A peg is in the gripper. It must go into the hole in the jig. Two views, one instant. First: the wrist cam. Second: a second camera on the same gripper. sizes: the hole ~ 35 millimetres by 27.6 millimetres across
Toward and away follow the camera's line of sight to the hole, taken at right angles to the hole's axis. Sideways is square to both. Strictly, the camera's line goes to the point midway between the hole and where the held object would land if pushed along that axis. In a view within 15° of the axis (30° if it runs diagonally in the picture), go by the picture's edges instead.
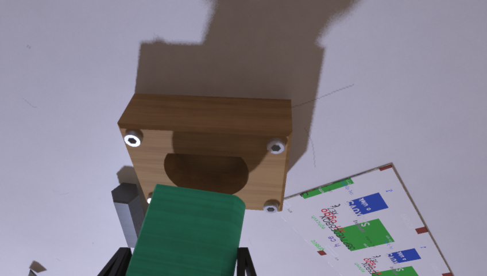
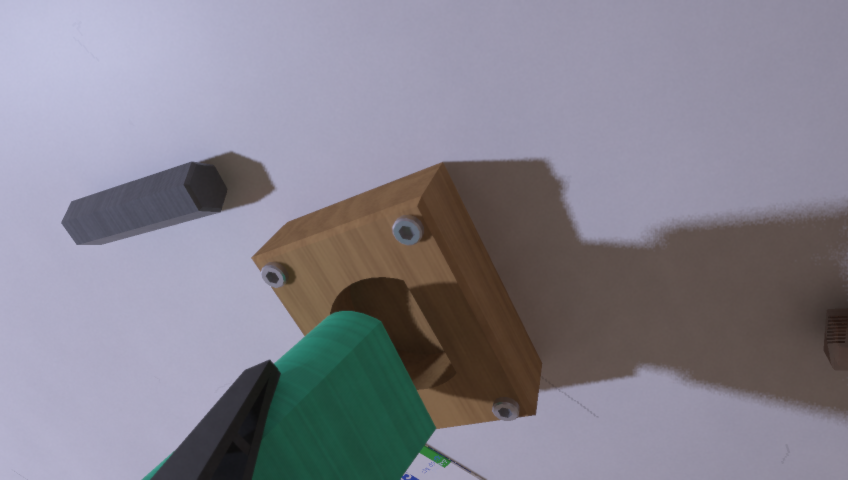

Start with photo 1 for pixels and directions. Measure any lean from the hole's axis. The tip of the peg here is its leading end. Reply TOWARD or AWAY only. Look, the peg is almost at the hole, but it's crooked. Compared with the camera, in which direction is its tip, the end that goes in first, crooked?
TOWARD

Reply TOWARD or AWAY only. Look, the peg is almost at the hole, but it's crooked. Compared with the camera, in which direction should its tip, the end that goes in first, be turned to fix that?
AWAY
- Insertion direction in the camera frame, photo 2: [0.26, -0.49, 0.83]
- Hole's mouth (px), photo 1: (206, 171)

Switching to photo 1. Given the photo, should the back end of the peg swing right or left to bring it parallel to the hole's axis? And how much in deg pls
1° right
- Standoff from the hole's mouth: 13.5 mm
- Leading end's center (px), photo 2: (377, 375)
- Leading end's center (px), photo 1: (200, 199)
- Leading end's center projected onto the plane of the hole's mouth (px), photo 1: (206, 172)
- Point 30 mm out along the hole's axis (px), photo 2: (349, 433)

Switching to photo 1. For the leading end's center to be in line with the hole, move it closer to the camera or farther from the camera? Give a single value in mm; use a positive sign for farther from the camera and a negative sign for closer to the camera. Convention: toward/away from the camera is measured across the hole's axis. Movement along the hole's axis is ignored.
0.0
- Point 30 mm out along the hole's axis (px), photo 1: (191, 239)
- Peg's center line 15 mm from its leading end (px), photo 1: (190, 239)
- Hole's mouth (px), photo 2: (396, 336)
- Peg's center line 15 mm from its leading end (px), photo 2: (334, 423)
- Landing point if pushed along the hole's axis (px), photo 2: (396, 336)

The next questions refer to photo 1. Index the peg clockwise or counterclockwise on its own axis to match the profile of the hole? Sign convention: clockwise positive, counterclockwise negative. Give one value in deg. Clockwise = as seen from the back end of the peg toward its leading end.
0
